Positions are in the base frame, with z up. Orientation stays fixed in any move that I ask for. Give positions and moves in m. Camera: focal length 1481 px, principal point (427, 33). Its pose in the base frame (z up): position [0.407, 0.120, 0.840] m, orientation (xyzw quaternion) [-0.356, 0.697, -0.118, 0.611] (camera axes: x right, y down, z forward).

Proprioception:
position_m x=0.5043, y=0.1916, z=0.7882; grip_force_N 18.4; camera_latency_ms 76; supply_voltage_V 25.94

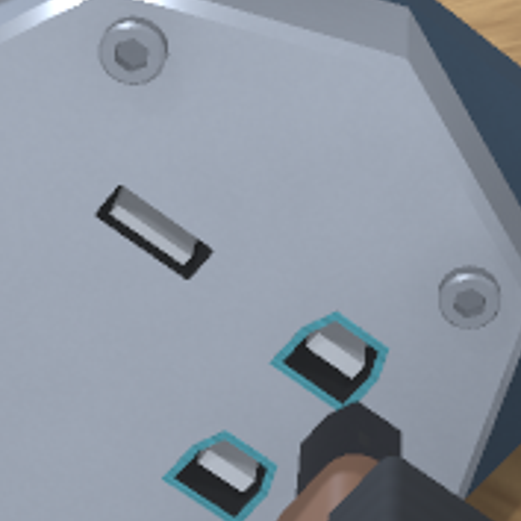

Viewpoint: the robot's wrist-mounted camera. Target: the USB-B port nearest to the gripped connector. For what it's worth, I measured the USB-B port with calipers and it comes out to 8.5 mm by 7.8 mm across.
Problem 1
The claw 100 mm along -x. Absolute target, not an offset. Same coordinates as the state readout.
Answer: x=0.4043, y=0.1916, z=0.7882
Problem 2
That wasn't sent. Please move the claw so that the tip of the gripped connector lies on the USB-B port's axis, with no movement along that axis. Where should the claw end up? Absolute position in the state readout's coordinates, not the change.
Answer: x=0.5043, y=0.1943, z=0.7898
